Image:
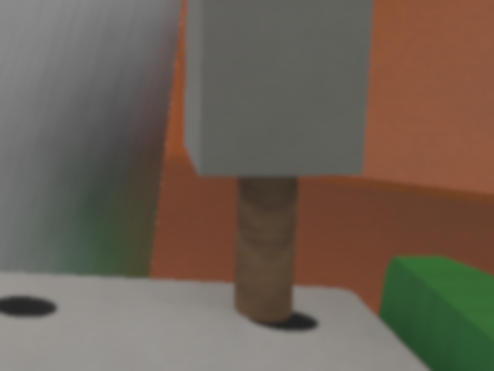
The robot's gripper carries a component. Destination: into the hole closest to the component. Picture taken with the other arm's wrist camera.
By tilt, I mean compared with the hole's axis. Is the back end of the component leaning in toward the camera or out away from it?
toward

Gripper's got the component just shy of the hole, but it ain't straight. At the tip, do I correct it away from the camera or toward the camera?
Toward

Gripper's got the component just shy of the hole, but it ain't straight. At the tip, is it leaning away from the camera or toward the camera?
Away

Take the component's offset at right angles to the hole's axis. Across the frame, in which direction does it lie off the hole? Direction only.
left

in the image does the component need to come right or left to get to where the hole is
right

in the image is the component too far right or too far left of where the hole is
too far left
